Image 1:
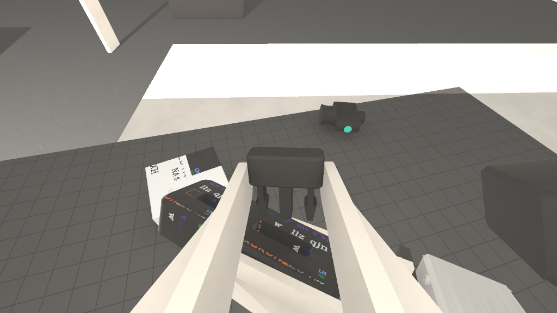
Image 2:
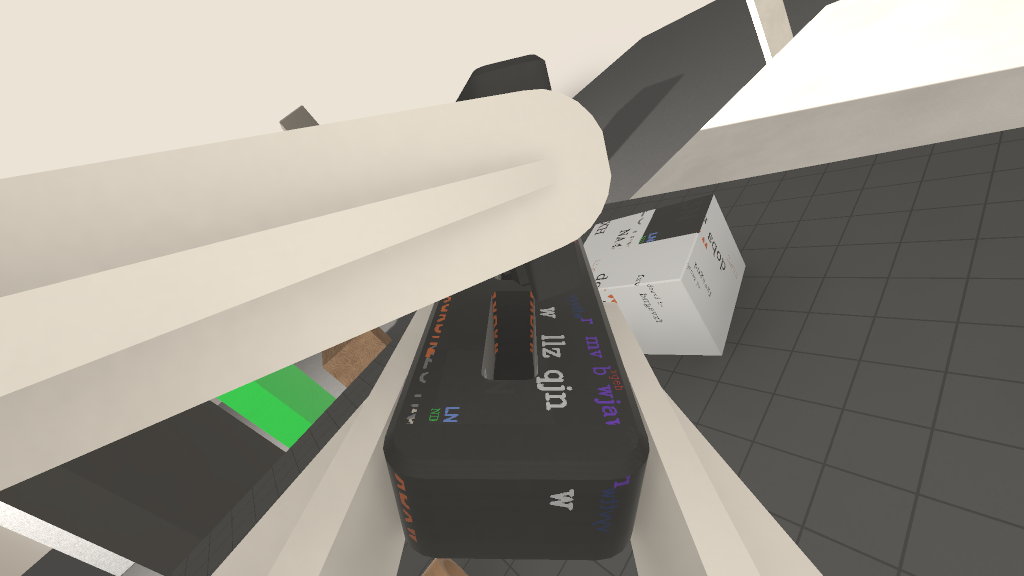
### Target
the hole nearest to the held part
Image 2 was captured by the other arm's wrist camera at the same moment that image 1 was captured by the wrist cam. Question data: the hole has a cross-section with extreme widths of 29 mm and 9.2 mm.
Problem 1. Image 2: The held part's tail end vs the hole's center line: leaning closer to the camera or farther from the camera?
Farther
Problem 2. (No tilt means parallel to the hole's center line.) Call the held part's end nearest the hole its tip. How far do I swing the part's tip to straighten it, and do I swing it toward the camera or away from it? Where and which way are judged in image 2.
11.3°, away from the camera
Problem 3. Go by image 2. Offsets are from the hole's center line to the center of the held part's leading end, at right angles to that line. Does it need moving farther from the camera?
No.
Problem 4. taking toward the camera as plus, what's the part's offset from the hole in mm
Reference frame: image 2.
-2.4 mm
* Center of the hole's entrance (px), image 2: (511, 328)
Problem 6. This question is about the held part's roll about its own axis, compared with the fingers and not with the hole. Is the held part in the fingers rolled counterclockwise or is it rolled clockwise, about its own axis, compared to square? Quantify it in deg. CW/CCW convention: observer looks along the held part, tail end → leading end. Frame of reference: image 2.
Clockwise, 4.9°
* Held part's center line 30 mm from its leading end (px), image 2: (490, 106)
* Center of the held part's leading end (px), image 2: (536, 278)
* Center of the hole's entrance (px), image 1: (282, 237)
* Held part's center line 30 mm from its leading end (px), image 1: (285, 158)
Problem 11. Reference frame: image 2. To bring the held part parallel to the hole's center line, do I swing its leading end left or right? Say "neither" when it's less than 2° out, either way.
Left
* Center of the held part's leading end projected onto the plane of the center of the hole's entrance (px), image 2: (536, 321)
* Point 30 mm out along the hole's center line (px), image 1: (300, 180)
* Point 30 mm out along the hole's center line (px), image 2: (507, 166)
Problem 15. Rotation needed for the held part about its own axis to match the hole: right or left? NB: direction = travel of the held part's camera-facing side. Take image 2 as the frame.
Left
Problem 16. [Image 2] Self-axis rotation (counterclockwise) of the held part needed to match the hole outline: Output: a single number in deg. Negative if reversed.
-18.2
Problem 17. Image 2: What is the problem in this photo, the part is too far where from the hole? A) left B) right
B
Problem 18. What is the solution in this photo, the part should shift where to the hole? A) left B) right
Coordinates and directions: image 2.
A
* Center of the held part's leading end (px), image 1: (286, 213)
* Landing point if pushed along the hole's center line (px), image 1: (281, 229)
